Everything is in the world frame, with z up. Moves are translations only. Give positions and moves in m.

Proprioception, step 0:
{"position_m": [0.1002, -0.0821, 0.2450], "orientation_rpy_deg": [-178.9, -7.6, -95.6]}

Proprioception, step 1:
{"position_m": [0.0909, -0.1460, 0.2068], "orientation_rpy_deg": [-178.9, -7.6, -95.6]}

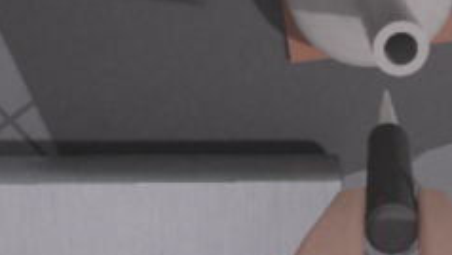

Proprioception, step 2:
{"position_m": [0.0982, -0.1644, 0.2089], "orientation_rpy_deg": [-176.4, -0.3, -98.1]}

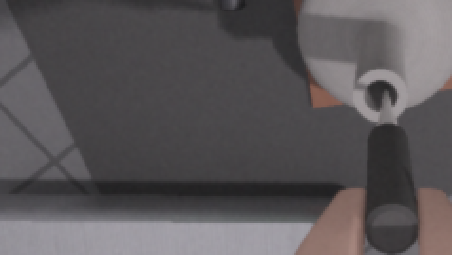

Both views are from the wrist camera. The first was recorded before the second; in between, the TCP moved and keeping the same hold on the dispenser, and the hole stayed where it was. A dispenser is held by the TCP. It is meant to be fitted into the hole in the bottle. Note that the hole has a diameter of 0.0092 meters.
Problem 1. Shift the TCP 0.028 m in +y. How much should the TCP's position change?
[0.0000, 0.0280, 0.0000]
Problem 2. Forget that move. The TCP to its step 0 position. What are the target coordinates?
[0.1002, -0.0821, 0.2450]
